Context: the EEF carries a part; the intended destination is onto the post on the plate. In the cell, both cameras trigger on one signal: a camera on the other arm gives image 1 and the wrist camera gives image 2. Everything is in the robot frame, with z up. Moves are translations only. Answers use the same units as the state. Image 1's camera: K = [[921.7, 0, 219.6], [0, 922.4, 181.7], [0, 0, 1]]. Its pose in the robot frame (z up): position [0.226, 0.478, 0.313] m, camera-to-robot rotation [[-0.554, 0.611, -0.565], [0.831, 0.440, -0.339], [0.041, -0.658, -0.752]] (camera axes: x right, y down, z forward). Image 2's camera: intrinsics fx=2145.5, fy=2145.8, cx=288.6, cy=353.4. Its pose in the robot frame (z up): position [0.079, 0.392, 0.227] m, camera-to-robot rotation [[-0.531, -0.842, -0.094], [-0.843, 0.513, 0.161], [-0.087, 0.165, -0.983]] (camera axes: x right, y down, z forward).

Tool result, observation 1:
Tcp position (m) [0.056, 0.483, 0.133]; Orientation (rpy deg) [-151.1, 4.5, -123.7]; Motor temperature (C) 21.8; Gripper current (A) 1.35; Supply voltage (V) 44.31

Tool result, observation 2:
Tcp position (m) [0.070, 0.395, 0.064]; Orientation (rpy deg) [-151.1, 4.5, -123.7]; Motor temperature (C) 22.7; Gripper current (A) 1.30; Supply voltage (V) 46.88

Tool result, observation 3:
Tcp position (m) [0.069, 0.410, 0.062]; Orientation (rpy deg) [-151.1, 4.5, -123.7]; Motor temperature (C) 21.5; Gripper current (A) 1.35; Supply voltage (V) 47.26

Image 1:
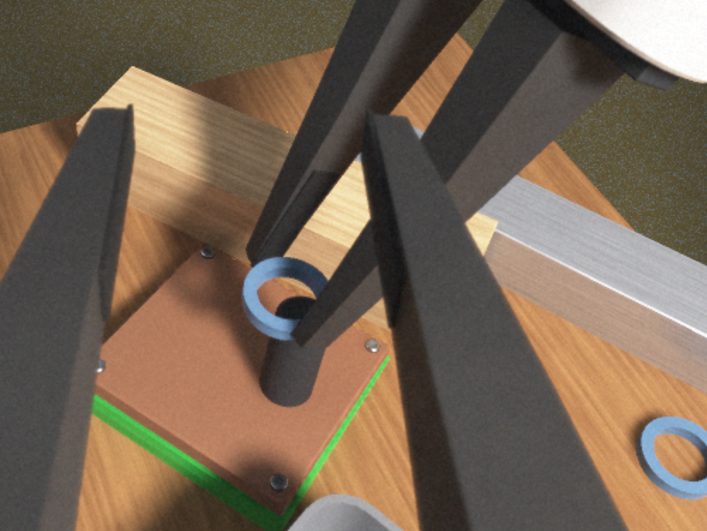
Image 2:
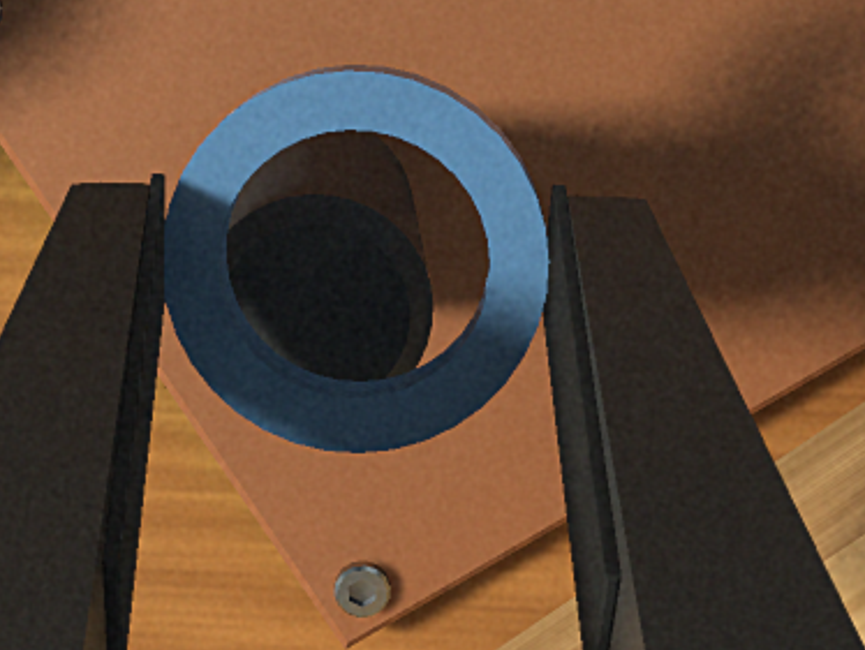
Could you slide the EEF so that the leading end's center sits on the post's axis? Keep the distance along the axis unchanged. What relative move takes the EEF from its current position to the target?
[-0.004, 0.006, -0.001]
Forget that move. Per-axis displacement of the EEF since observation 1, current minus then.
[0.013, -0.073, -0.071]
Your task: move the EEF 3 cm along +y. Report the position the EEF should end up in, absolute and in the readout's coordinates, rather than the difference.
[0.069, 0.440, 0.062]
